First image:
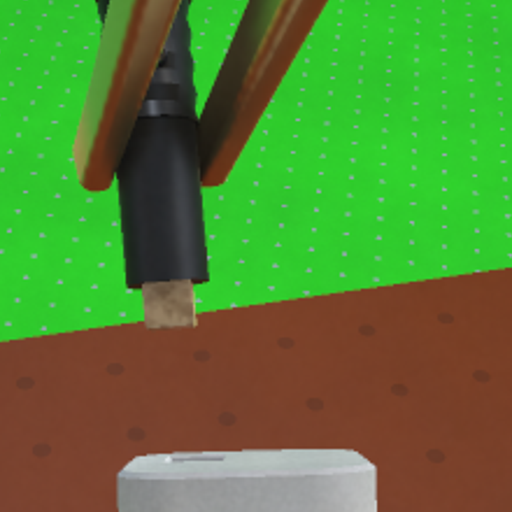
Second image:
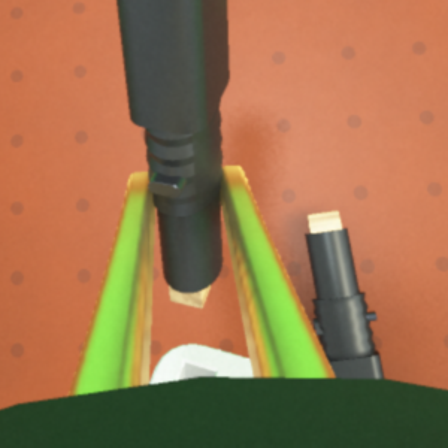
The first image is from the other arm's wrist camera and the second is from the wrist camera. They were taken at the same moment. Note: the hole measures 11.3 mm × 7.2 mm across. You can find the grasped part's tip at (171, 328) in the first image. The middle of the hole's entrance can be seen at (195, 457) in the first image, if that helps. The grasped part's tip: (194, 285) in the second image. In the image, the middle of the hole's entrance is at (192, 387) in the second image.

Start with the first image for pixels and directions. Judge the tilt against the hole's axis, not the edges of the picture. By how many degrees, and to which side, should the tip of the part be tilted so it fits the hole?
3° to the left

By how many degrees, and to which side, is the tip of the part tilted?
3° to the right

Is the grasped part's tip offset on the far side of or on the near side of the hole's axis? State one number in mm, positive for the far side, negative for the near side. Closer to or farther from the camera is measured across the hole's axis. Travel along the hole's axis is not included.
11.8

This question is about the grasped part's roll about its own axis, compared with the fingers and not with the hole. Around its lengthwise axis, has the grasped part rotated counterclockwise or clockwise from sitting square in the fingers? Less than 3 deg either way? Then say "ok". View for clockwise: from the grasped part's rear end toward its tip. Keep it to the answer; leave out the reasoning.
clockwise

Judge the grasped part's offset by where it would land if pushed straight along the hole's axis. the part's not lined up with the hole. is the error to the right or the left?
to the left

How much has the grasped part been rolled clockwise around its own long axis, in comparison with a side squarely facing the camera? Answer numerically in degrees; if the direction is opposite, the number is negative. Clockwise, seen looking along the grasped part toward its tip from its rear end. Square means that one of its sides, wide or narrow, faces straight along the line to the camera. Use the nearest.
3

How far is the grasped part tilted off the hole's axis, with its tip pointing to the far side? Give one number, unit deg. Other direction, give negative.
-1
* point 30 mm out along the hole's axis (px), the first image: (188, 238)
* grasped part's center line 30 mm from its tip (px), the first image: (153, 125)
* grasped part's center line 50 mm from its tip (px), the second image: (180, 94)
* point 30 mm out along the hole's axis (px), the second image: (192, 295)
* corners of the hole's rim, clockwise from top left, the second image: (184, 360), (216, 370), (200, 416), (167, 405)
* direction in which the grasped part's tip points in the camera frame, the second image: [0.07, 0.84, 0.54]
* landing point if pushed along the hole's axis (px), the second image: (194, 338)
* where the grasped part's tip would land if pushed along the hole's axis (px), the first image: (175, 452)

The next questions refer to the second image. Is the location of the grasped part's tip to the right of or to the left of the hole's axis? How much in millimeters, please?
right, 0.3 mm
